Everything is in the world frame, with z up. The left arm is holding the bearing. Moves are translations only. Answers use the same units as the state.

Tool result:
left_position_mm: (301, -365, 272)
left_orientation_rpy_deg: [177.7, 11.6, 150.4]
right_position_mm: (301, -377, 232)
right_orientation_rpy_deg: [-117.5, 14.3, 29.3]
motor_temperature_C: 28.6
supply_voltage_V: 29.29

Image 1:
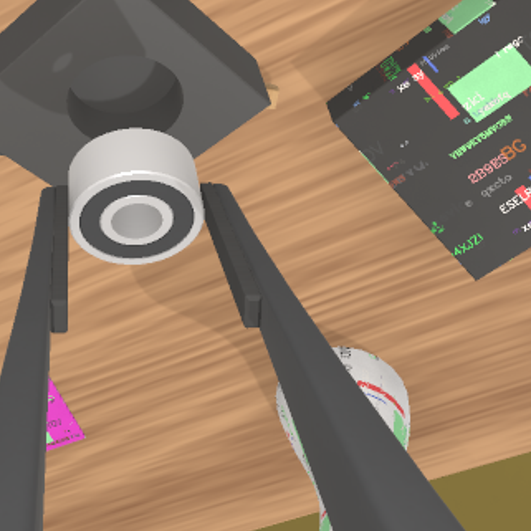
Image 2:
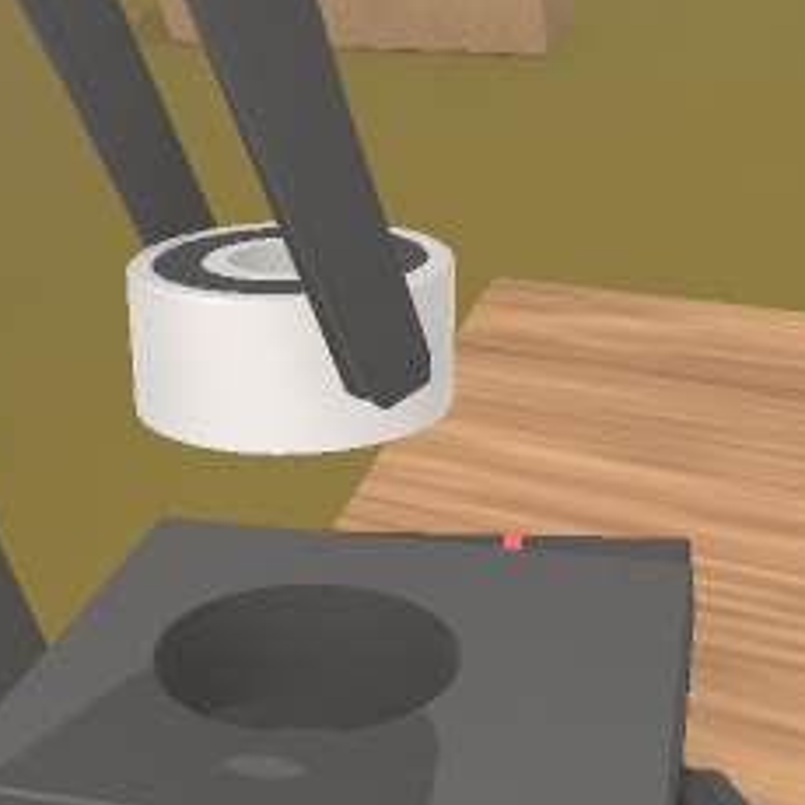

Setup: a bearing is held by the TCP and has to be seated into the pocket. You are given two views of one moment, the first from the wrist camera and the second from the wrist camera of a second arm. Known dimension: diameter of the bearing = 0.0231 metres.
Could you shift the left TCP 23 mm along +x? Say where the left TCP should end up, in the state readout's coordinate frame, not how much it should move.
(324, -365, 272)
